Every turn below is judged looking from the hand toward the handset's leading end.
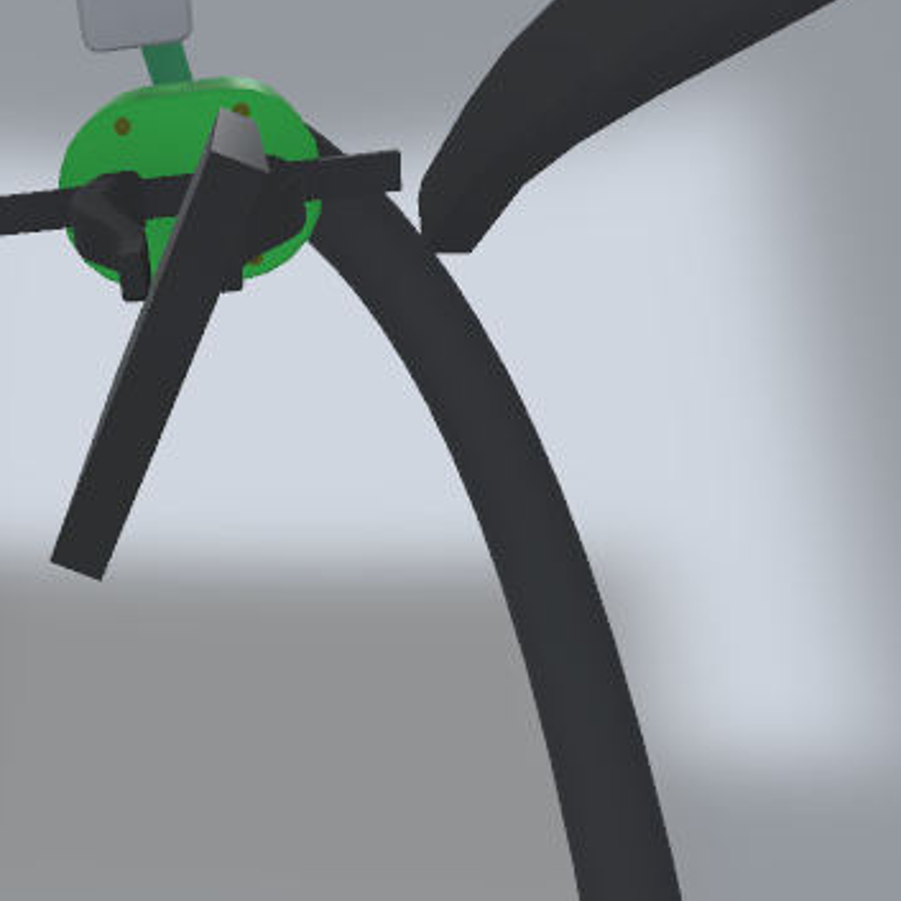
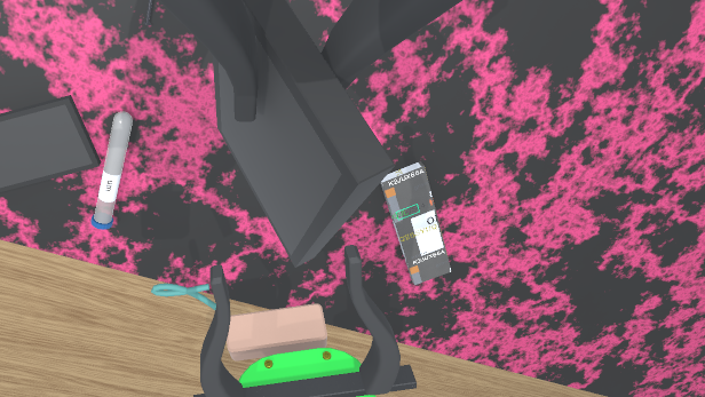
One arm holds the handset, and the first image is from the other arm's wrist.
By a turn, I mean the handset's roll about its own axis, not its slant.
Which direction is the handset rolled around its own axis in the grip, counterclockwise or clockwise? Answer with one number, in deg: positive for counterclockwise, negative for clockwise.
28
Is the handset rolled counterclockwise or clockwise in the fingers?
Counterclockwise
